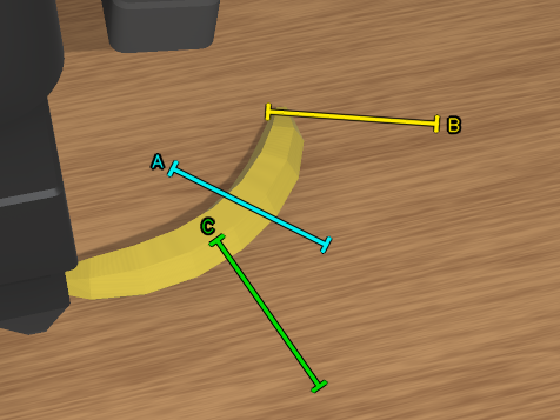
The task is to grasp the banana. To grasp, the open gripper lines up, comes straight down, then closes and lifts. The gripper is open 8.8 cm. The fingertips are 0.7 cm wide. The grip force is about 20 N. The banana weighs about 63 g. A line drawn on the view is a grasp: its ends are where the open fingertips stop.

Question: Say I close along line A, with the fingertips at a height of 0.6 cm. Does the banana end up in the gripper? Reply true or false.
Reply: true
